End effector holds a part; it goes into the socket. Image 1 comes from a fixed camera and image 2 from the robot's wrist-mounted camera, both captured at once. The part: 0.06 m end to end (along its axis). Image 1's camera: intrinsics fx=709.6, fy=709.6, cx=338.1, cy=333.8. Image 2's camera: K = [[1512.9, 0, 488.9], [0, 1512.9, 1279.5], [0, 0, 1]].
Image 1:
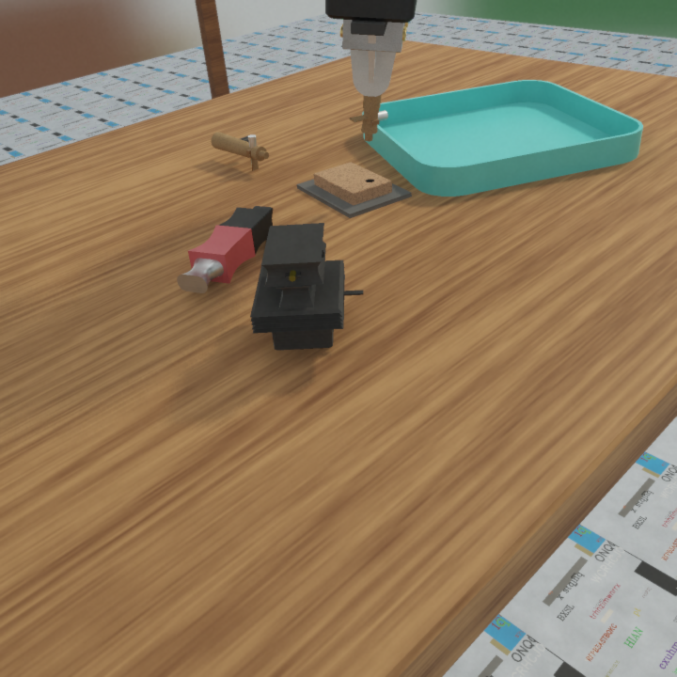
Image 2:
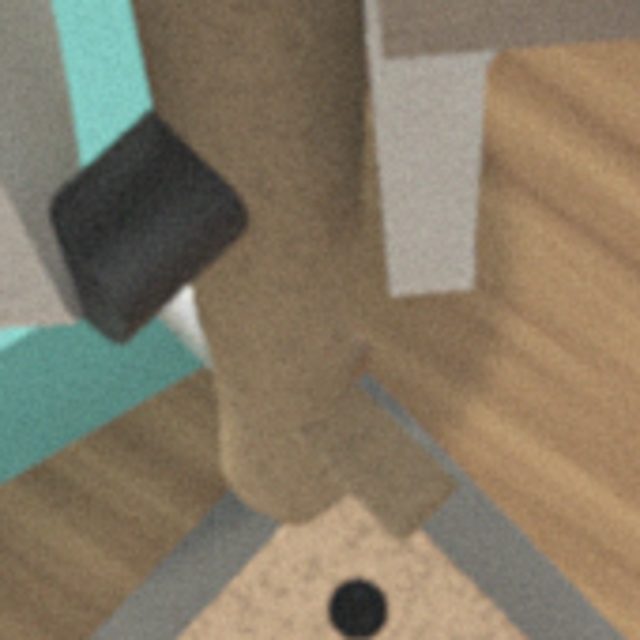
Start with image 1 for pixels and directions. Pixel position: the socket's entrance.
(369, 180)
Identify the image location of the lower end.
(368, 139)
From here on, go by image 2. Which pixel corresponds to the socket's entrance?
(358, 609)
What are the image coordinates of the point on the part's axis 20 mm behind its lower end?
(279, 330)
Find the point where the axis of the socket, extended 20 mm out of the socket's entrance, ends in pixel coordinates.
(341, 528)
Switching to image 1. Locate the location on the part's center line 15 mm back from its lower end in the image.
(370, 117)
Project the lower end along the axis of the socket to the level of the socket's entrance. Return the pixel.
(370, 178)
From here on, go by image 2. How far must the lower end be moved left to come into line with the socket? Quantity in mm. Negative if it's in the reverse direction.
-3.3
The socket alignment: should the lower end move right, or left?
Right
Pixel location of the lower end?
(294, 497)
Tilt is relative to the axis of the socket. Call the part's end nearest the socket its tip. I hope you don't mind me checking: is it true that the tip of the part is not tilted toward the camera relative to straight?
No
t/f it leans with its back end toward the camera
false
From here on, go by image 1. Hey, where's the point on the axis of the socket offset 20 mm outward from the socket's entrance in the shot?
(368, 151)
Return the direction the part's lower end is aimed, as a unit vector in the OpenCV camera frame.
[-0.06, 0.77, 0.63]
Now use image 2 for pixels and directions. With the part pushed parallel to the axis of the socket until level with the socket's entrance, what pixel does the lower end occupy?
(325, 612)
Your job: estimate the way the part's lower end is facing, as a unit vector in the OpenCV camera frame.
[-0.08, 0.05, 1.00]
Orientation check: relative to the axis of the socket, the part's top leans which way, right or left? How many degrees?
Right, 5 deg
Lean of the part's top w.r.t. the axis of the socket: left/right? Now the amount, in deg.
Right, 5 deg
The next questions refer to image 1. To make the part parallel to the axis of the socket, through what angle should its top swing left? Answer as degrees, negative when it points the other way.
7
